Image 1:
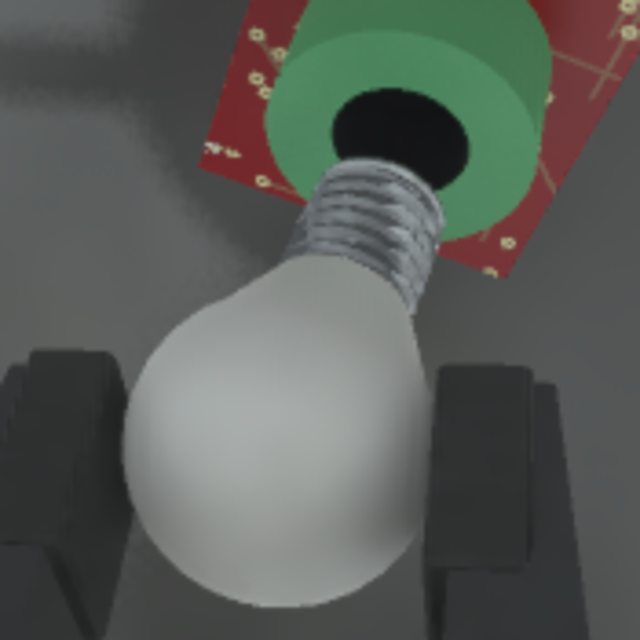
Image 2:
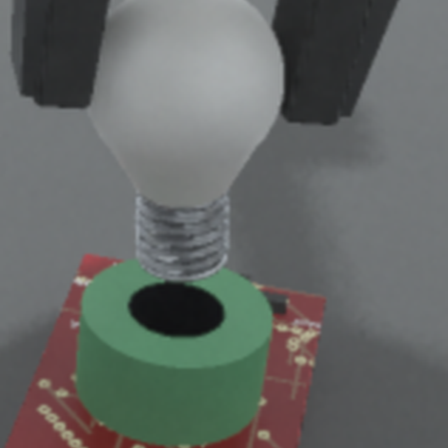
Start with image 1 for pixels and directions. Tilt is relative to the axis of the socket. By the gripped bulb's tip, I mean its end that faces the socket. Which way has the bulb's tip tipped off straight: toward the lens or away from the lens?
Toward the lens, by 3°.

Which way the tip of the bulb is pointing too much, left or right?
It points too much to the right.

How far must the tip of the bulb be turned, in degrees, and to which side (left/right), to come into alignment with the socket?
5 degrees, left
